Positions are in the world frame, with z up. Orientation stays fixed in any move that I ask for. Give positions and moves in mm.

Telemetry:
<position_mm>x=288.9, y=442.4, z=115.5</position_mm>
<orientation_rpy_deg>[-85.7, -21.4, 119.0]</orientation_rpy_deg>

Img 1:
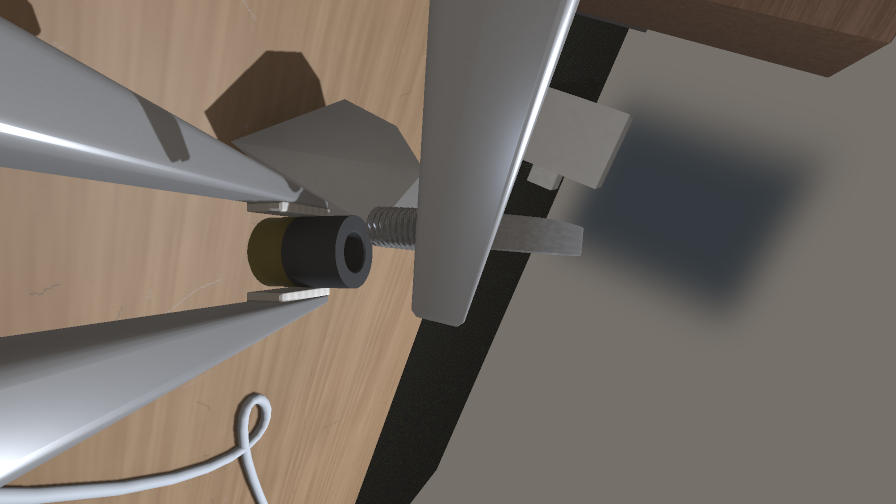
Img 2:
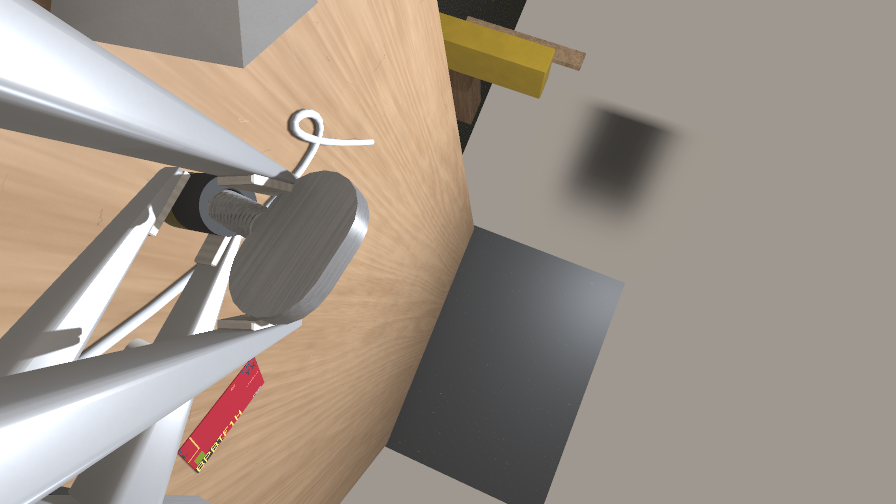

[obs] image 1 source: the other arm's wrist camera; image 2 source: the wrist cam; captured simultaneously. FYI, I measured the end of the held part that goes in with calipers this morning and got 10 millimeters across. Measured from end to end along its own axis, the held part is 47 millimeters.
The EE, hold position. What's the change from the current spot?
x=0.0, y=0.0, z=0.0
